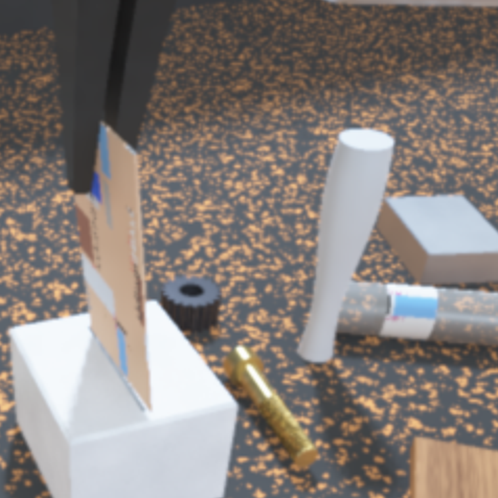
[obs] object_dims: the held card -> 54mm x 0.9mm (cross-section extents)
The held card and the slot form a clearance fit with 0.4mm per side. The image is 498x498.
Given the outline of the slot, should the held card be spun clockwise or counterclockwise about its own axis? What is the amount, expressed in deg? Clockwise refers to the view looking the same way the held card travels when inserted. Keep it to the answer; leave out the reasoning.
Clockwise, 1°

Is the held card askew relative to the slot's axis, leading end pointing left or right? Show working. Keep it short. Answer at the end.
Leading end at (119, 367)
50 mm back along its center line: (107, 237)
If it were straight, that would be at (124, 233)
The difference has a component of 16.8 px left
At about 3.26 px/mm, that's 16.8 / 3.26 = 5.2 mm
Its top leans asin(5.2 / 50) = 6° that way, so its leading end points right
Answer: Right

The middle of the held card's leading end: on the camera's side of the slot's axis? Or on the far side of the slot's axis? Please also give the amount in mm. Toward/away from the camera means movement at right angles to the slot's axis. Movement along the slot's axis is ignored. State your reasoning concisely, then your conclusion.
Leading end at (119, 367), slot at (114, 365)
Gap along the axis ≈ 2.2 mm
Pushed straight in, it lands at (119, 373)
Its miss has a component of 7.0 px towards the camera
Scale that way ≈ 1.67 px/mm
Offset = 7.0 / 1.67 = 4.2 mm
Answer: Camera's side, 4.2 mm

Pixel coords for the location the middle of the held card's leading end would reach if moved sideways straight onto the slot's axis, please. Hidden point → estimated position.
(115, 360)

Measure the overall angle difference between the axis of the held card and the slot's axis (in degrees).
6°
